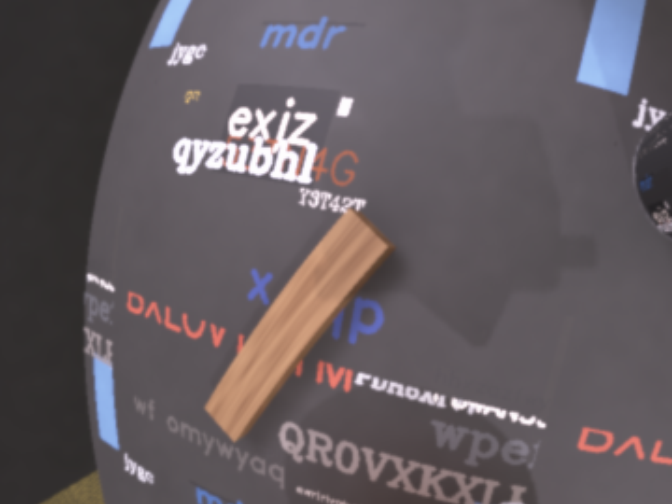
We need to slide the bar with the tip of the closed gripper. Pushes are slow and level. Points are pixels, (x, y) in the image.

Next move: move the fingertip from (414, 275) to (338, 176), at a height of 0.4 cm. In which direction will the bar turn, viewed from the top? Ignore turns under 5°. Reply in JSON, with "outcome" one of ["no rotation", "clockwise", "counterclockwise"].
{"outcome": "counterclockwise"}
